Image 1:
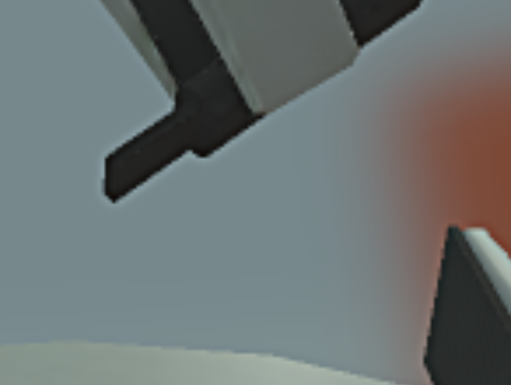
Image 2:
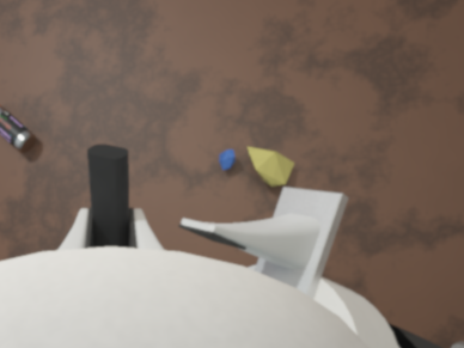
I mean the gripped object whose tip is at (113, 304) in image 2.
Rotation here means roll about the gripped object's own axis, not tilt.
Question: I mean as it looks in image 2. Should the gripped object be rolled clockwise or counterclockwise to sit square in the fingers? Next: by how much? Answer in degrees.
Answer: counterclockwise, 31°

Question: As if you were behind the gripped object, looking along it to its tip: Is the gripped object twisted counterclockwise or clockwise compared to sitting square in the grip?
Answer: clockwise
